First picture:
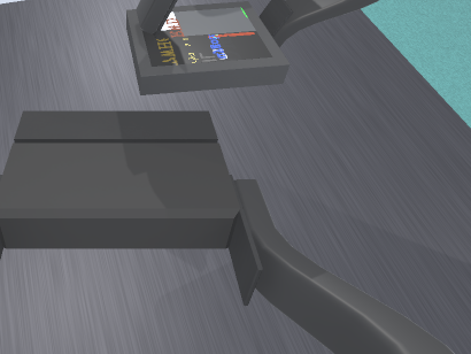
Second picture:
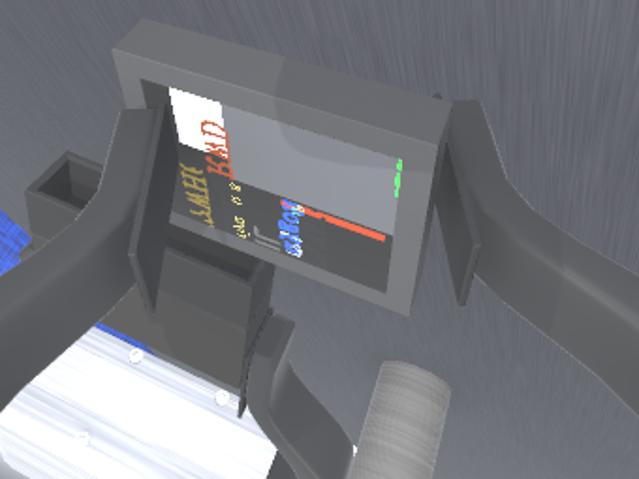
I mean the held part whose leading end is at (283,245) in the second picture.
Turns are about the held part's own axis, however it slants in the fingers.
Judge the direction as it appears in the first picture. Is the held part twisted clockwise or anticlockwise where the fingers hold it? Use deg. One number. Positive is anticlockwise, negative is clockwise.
25
